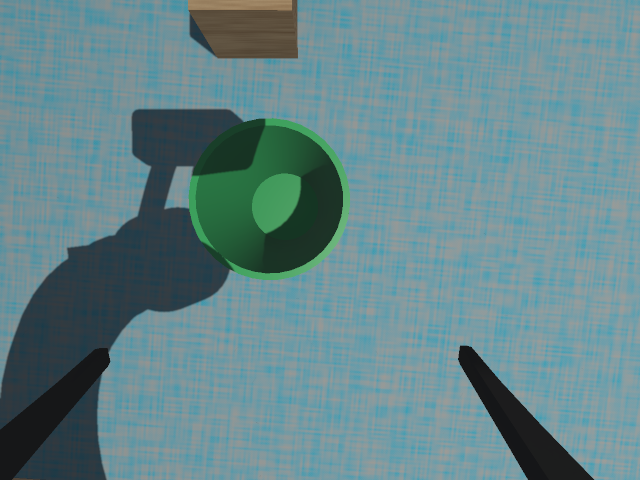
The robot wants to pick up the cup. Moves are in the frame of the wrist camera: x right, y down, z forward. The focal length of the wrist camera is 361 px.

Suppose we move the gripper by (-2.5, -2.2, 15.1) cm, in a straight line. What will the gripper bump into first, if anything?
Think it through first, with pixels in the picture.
Path of the gripper's tip: (284, 353) to (270, 257)
Height above the table: 16.7 cm to 1.5 cm
Nothing is in the way.
Answer: Nothing
